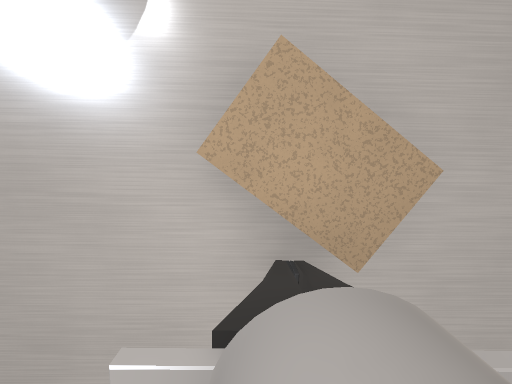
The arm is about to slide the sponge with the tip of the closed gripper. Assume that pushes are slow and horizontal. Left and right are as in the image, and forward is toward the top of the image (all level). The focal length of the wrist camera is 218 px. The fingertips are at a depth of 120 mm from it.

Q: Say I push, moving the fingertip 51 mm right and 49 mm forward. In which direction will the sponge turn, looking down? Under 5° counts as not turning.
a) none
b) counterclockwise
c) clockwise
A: b

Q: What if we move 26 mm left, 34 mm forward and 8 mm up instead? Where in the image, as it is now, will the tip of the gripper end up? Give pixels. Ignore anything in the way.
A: (240, 214)

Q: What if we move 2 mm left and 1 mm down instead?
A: (284, 271)
